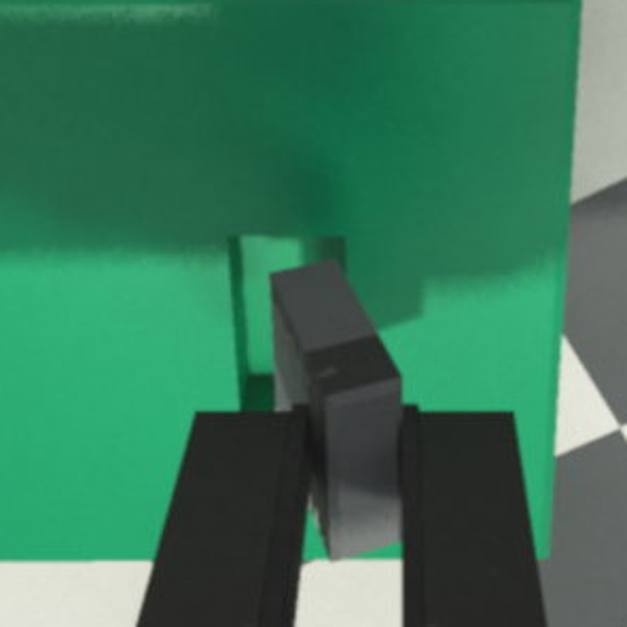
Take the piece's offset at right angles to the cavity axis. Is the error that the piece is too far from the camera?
No
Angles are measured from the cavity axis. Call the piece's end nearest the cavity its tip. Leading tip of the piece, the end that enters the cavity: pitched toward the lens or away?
Away
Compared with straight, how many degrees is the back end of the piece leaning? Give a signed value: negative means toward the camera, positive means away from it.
-4°
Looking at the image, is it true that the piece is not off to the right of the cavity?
No
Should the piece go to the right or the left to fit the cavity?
It should go to the left.
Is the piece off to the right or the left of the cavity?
It's off to the right.
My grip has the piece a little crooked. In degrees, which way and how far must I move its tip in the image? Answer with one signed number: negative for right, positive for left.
-21°
